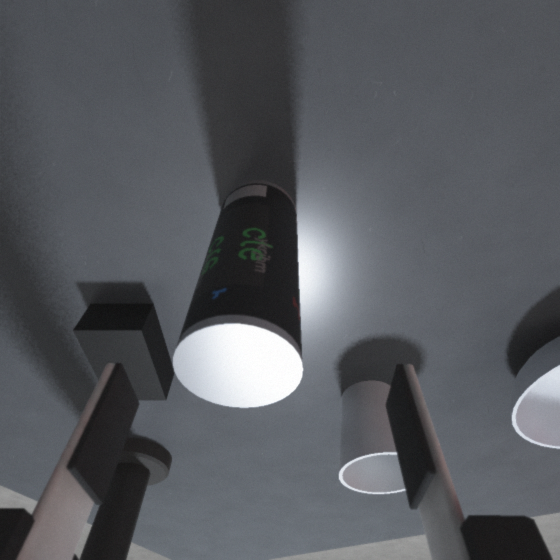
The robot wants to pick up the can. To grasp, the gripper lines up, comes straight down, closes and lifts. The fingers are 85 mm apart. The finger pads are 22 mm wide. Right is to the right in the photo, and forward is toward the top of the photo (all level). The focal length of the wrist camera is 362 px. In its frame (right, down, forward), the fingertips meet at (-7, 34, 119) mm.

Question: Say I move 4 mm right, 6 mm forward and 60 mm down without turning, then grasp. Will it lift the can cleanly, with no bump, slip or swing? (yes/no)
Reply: no
